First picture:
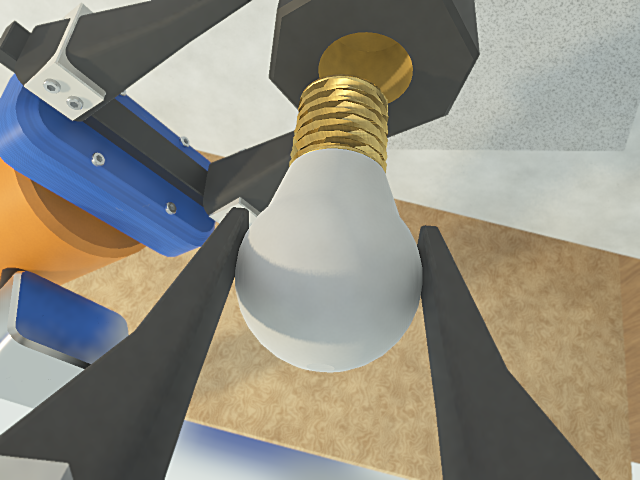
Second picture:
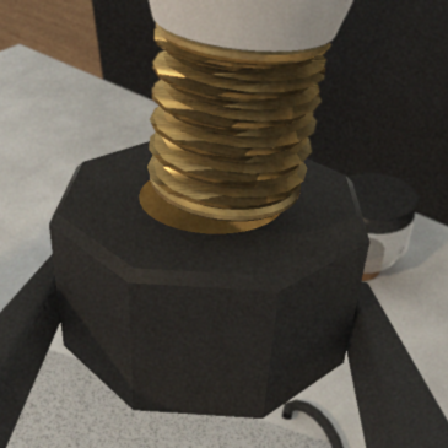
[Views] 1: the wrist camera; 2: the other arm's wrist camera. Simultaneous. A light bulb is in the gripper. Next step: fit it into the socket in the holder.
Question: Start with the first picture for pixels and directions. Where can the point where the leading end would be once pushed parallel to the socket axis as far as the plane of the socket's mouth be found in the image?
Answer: (345, 89)

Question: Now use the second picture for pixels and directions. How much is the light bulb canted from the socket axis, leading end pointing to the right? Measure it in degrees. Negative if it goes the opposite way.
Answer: -3.0

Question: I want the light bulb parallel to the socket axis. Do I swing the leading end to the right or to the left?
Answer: Right

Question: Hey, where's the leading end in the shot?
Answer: (224, 184)

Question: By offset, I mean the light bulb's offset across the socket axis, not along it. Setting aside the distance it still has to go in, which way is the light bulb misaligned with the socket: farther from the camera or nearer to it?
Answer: Nearer

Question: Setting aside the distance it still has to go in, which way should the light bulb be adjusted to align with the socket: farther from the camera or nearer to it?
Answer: Farther

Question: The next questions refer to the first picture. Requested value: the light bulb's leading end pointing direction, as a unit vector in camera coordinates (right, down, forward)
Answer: [0.09, -0.87, 0.48]

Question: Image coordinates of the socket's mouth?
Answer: (365, 72)

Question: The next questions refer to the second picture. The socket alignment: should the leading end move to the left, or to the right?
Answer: Left

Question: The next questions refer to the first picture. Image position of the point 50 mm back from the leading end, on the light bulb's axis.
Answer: (329, 262)

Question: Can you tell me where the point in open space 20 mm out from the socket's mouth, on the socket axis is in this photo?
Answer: (361, 124)

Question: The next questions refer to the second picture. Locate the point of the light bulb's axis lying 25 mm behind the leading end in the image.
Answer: (243, 28)

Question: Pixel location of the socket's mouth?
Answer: (211, 196)

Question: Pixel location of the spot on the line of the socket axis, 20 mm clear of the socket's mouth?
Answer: (216, 87)

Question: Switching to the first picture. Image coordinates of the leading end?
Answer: (343, 105)

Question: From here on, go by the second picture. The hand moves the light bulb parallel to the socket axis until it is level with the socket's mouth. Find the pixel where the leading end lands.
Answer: (222, 219)

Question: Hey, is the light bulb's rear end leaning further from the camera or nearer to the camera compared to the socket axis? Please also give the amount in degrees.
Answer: Nearer, 1.6 degrees

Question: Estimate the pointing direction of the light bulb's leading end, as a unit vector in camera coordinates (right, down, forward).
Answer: [-0.08, 0.79, 0.61]
